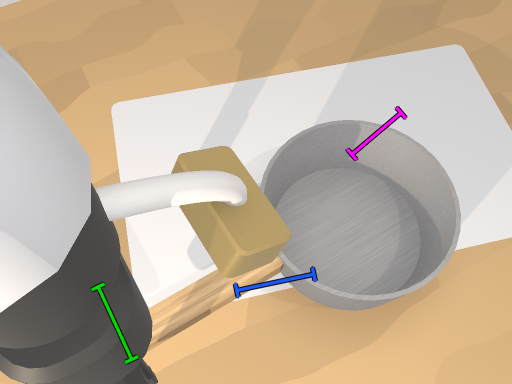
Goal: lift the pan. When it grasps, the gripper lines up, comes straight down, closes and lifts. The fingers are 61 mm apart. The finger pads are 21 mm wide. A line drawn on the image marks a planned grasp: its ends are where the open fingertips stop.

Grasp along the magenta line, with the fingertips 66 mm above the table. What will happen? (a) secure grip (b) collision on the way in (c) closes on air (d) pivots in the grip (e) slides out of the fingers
c
